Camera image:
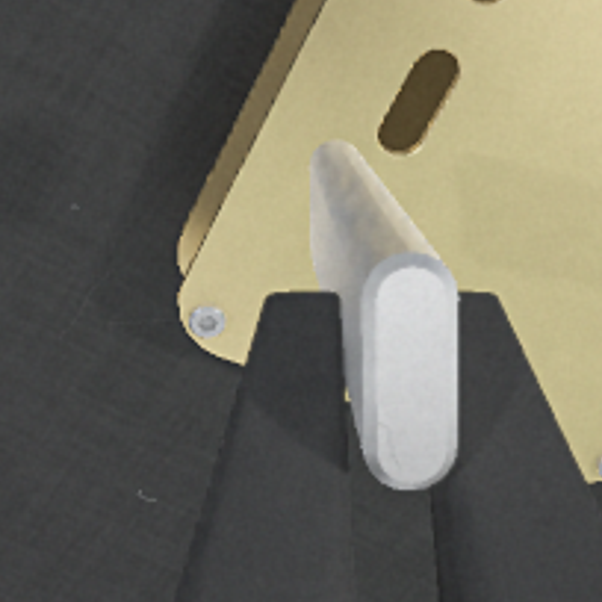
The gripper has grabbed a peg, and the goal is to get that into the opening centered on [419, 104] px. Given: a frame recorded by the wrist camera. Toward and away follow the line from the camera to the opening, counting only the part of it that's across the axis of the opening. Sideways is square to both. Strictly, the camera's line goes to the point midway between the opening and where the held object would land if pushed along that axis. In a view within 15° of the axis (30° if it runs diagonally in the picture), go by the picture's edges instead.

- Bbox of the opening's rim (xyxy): [378, 50, 460, 156]

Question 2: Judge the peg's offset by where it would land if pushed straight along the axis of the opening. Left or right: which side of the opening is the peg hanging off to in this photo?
left

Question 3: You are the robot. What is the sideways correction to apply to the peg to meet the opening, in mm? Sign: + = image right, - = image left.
+13.8 mm

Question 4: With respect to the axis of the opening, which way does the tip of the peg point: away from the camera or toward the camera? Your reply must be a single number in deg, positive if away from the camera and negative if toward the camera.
18
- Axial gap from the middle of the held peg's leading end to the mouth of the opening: 2.78 cm

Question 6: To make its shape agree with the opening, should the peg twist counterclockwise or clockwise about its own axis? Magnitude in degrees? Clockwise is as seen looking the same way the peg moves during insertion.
26° clockwise

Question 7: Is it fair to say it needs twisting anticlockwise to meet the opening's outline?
No
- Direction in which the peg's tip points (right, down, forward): [-0.03, -0.19, 0.98]
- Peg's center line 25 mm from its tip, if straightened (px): (367, 330)
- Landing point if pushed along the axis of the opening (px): (310, 110)
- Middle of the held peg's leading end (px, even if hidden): (335, 207)
